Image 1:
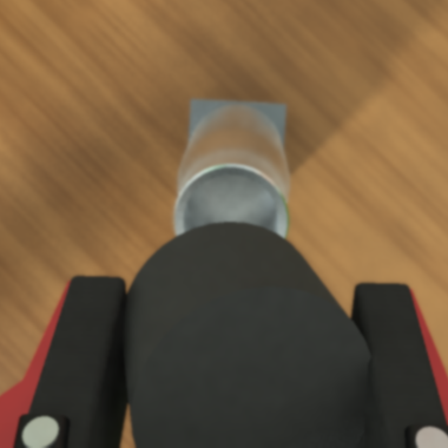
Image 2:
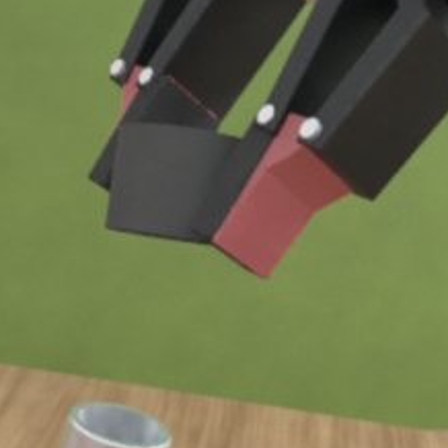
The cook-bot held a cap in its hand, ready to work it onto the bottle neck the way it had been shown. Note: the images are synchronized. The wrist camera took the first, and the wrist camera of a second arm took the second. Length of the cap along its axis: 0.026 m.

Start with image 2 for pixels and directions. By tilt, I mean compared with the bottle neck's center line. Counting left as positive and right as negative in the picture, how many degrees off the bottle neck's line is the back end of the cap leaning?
6°
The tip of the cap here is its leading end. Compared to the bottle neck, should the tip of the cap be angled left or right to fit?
Left.
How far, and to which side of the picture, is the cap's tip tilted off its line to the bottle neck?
6° to the right
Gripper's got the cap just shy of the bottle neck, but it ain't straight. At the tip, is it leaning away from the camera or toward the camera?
Toward
